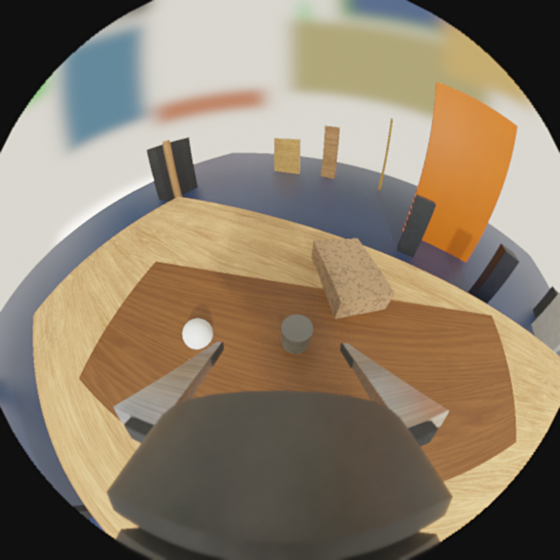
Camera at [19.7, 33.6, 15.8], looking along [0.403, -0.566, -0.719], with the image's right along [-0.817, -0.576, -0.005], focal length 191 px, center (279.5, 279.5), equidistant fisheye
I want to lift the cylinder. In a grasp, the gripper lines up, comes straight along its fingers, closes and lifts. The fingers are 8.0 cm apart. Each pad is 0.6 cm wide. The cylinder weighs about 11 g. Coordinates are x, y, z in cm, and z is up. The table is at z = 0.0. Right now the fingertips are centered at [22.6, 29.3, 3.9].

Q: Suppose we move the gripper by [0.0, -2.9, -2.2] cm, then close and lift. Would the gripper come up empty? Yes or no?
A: No

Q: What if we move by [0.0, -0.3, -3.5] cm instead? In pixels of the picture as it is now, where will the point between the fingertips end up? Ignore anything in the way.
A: [284, 361]
